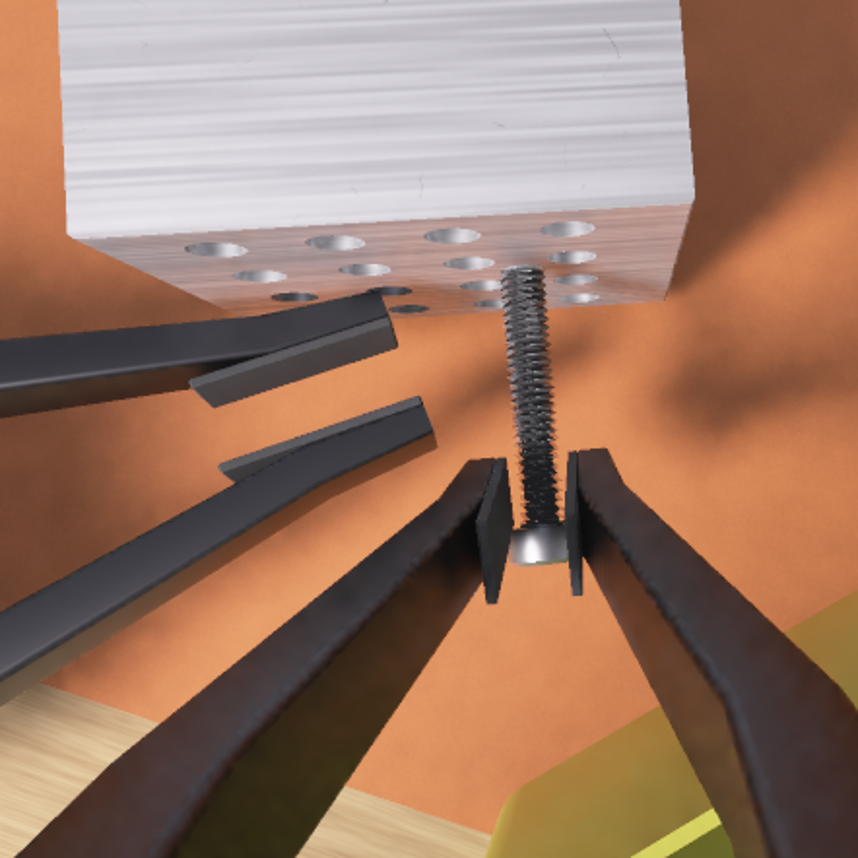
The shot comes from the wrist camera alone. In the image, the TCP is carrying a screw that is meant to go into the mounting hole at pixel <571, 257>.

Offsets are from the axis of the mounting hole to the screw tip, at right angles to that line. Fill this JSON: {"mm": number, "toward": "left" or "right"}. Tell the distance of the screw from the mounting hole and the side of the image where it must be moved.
{"mm": 9, "toward": "right"}

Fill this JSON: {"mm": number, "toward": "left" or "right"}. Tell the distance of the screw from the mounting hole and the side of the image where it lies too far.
{"mm": 9, "toward": "left"}
